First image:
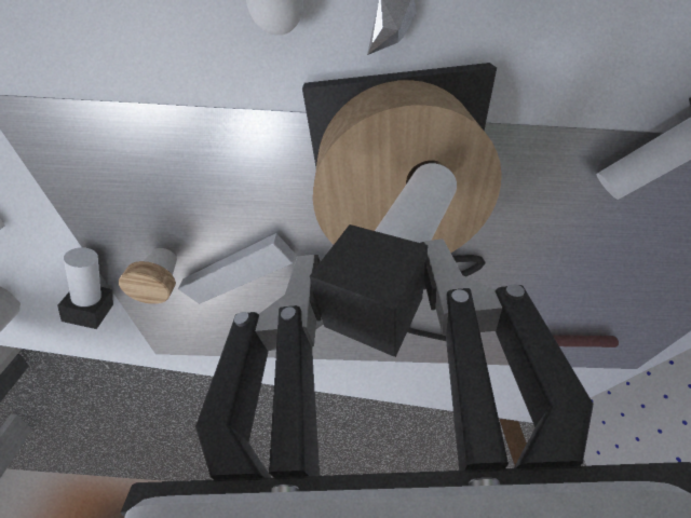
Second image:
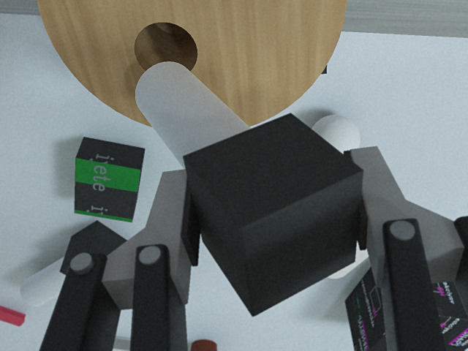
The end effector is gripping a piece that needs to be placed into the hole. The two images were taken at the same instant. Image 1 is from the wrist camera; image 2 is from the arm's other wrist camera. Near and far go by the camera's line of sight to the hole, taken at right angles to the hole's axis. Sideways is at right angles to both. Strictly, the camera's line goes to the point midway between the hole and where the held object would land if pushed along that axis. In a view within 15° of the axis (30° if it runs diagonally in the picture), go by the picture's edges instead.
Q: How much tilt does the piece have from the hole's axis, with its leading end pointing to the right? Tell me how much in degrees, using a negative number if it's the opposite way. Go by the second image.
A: -25

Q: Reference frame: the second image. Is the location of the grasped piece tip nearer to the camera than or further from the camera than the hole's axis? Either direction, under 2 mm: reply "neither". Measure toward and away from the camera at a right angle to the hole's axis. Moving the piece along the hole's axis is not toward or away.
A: further

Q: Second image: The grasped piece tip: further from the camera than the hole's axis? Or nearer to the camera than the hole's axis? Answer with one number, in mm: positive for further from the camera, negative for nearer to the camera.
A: 6.0

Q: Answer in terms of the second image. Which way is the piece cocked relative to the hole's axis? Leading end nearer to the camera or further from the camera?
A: further

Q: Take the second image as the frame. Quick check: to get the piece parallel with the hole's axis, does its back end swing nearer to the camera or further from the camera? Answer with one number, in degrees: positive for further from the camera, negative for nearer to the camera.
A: 14

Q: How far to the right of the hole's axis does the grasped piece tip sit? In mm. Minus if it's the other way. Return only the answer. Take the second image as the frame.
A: 2.7
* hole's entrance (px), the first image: [427, 180]
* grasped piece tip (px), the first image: [433, 184]
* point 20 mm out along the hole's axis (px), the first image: [435, 201]
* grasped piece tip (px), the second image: [165, 91]
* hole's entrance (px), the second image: [166, 52]
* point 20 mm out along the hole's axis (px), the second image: [159, 82]
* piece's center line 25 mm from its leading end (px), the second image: [195, 125]
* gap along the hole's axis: 15.4 mm
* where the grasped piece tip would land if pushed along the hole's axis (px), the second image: [170, 68]
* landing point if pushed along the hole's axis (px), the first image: [427, 168]
